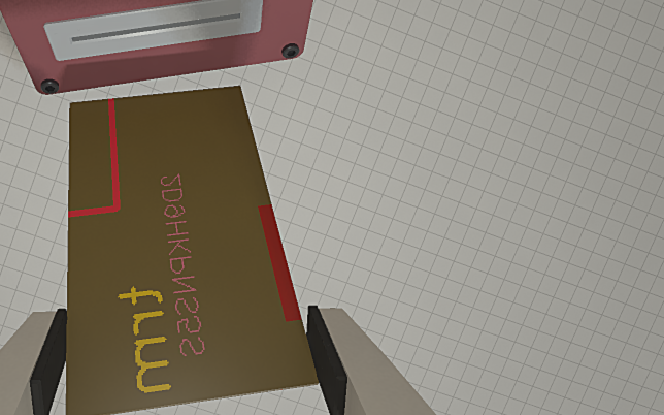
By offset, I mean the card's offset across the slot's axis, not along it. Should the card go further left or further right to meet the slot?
right
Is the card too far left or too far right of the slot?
left
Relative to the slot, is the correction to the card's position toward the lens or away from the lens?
Toward the lens
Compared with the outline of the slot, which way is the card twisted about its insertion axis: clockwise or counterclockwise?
It's twisted clockwise.
